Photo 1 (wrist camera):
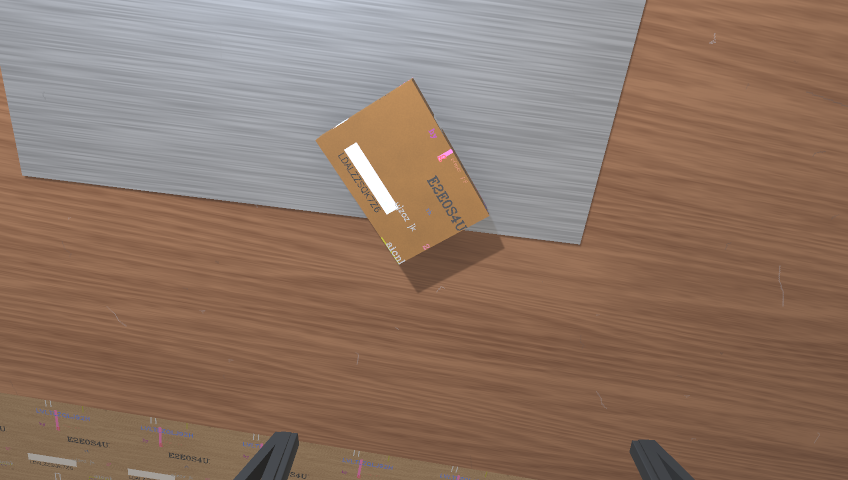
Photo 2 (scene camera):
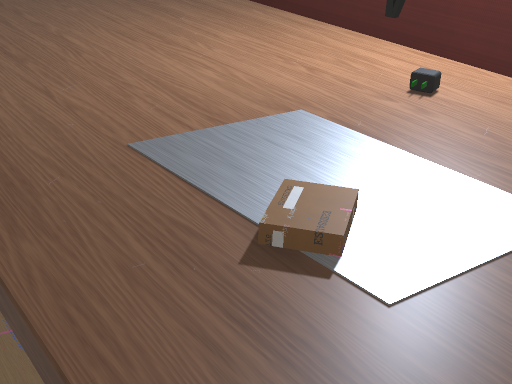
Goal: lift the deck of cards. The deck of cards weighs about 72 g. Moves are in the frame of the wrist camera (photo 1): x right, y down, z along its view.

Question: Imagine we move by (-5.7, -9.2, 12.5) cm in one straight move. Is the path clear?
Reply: Yes.

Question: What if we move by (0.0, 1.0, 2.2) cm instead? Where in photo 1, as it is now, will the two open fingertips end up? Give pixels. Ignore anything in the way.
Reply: (316, 440) and (600, 446)

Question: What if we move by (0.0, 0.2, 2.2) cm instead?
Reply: (316, 417) and (601, 423)

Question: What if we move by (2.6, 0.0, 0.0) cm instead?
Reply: (390, 438) and (722, 445)

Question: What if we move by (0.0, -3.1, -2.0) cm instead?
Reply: (277, 342) and (666, 349)
